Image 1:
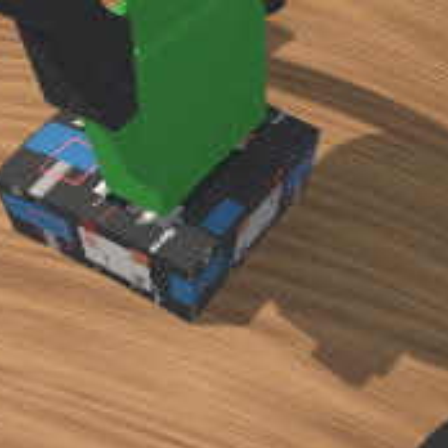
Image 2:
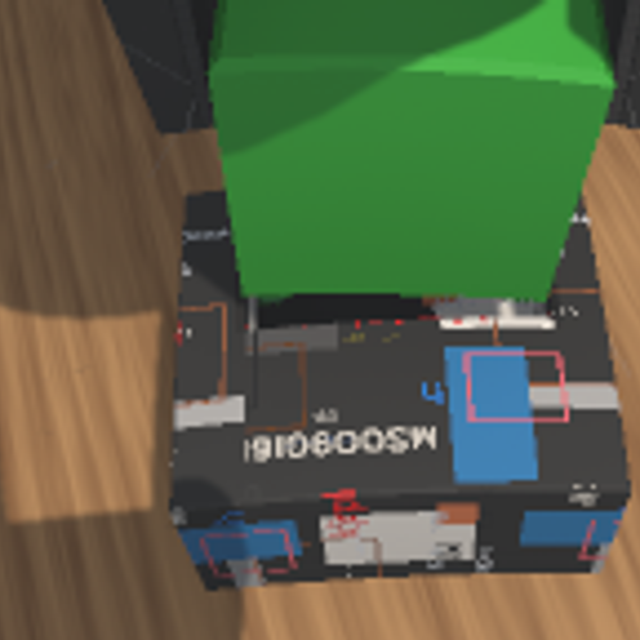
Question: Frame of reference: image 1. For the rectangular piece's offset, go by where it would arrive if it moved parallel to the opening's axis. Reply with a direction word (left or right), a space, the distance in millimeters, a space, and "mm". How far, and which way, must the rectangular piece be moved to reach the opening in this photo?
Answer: left 1.1 mm
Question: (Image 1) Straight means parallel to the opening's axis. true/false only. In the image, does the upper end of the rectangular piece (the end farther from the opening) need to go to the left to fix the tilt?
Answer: false
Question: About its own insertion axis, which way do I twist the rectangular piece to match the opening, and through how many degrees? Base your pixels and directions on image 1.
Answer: Counterclockwise, through 2 degrees.
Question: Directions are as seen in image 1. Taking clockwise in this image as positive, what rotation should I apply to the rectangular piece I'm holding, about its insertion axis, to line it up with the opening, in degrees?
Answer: -2°
